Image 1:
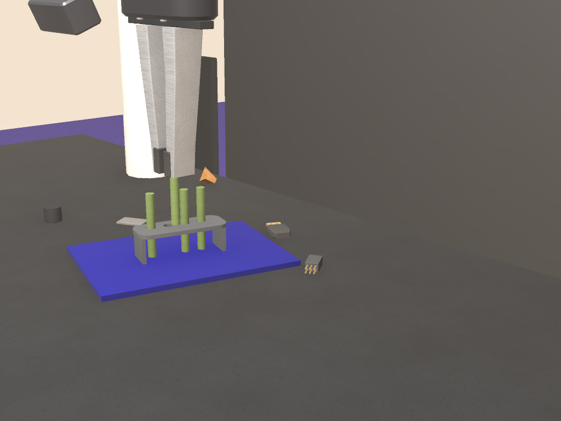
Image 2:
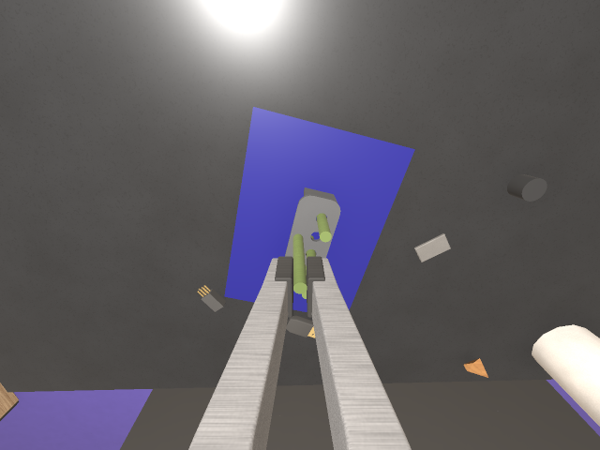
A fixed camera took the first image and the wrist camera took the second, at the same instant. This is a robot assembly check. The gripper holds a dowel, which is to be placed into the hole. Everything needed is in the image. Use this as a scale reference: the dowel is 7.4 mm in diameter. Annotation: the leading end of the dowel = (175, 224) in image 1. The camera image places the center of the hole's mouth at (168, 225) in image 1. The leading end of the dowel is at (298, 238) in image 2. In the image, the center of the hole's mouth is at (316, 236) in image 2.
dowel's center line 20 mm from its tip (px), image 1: (175, 201)
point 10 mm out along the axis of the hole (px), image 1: (167, 214)
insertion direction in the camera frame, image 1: [-0.01, 0.96, 0.30]
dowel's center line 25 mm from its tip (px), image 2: (298, 256)
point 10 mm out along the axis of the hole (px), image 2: (317, 242)
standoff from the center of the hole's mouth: 4.8 mm
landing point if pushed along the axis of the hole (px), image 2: (298, 235)
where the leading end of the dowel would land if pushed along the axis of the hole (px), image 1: (175, 229)

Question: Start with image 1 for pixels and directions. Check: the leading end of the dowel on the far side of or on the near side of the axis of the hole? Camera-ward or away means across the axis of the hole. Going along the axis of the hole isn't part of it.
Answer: near side

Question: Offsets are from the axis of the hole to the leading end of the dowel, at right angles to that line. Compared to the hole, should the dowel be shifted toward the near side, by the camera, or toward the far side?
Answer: Toward the far side, 11.9 mm.

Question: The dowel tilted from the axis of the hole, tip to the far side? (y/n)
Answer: no

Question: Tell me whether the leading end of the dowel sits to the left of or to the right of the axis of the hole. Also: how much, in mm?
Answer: 6.4 mm right

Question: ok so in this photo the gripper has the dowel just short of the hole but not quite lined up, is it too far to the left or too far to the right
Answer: too far to the right

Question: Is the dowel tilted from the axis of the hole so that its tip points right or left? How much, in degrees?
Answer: 0.3° left
